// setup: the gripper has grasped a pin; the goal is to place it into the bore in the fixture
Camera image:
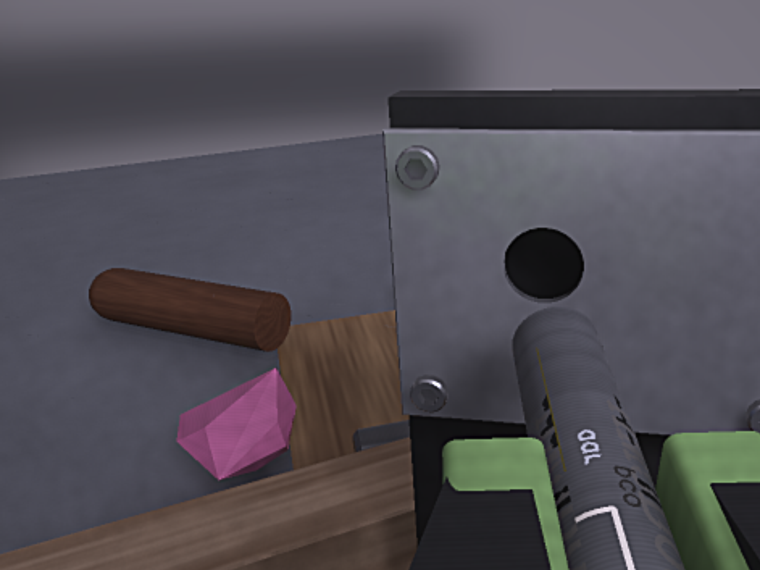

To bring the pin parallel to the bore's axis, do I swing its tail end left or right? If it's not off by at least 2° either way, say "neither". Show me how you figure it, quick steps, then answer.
Leading end at [554, 343]
30 mm back along its center line: [599, 506]
If it were straight, that would be at [537, 477]
The difference has a component of 67.4 px right
At about 9.86 px/mm, that's 67.4 / 9.86 = 6.8 mm
Its tail end leans asin(6.8 / 30) = 13° that way, so its leading end points left
Final answer: Left

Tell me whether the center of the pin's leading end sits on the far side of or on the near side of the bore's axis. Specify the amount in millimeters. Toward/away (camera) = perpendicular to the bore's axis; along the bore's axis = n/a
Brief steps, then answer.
Leading end at [554, 343], bore at [543, 266]
Gap along the axis ≈ 15.1 mm
Pushed straight in, it lands at [560, 299]
Its miss has a component of 30.5 px to the far side
Scale that way ≈ 5.85 px/mm
Offset = 30.5 / 5.85 = 5.2 mm
Final answer: 5.2 mm to the far side

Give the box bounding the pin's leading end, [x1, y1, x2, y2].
[512, 306, 597, 377]

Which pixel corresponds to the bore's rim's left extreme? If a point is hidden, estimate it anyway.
[503, 259]

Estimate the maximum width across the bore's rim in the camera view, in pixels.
81

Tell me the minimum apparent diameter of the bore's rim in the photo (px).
75

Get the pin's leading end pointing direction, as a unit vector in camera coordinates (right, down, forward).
[-0.04, -0.49, 0.87]

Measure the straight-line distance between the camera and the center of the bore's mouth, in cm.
11.4 cm

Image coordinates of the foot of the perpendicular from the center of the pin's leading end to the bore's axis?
[535, 305]
